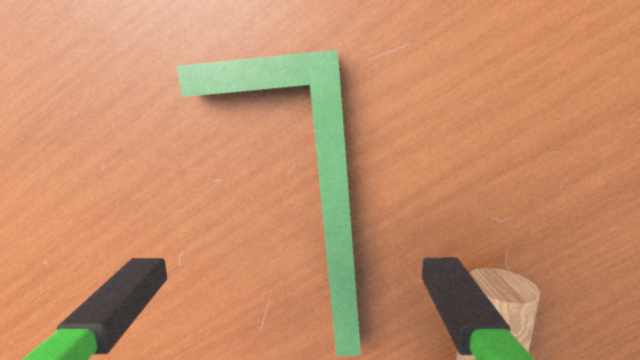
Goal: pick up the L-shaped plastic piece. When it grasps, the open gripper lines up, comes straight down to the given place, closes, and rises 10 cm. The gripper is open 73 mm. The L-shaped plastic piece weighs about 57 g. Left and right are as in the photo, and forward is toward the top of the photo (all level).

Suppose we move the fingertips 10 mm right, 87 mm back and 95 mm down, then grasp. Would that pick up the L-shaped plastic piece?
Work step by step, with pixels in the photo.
Open fingertips: (266, 319) and (387, 319)
Their height above the table: 6 mm
Way in: clear.
The fingers overlap it by 14 mm from their tips.
Width at the pads: 13 mm
Once gripped, the pads press on it head-on.
Weight: about 57 g
Center of mass: (314, 179), 90 mm horizontally from the middle of where it's gripped
The pads can hold that.
Answer: Yes

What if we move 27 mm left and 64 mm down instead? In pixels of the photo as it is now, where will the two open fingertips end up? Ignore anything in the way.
(166, 199) and (325, 198)

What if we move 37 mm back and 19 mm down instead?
(200, 334) and (400, 334)
